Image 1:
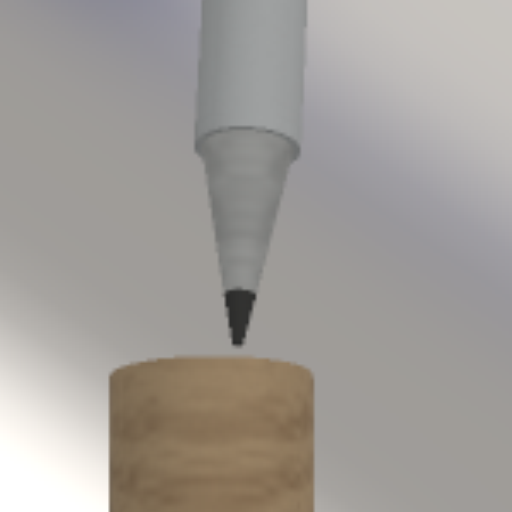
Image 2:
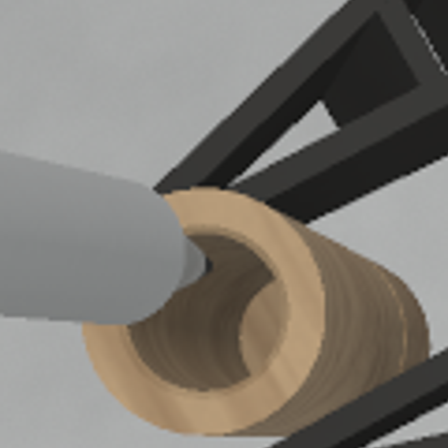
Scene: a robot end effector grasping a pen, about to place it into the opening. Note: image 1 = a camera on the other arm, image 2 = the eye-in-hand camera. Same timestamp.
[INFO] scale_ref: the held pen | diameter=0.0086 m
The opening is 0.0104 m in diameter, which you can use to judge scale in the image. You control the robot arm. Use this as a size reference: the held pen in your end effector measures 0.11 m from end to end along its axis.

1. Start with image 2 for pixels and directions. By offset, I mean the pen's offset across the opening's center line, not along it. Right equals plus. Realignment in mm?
-0.7 mm
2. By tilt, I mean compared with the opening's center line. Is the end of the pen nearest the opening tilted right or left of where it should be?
right
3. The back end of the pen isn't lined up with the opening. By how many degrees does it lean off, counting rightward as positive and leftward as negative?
-7.9°
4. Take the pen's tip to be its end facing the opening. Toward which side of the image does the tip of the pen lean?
Right
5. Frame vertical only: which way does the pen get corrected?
Toward the bottom
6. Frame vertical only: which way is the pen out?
Toward the top
